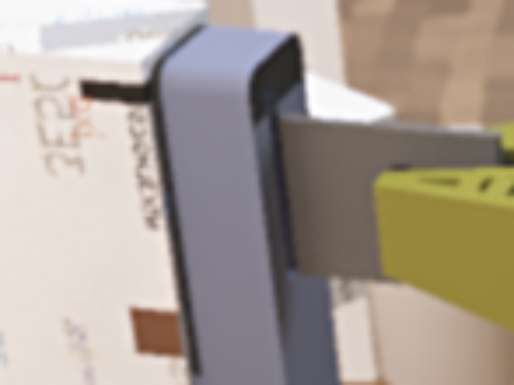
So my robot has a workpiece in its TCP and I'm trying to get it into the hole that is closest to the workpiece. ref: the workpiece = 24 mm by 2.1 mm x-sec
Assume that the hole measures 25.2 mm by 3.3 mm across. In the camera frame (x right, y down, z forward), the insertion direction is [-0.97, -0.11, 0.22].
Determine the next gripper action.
It's lined up and straight, so guide it straight in.
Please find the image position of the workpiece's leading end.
(290, 195)
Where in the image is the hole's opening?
(283, 194)
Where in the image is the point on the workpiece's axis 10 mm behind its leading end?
(357, 201)
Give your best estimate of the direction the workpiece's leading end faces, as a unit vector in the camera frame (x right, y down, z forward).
[-0.97, -0.11, 0.22]
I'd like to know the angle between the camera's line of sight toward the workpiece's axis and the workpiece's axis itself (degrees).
67°
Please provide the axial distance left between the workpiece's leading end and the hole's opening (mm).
1.1 mm
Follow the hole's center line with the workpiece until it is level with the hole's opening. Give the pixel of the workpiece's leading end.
(283, 194)
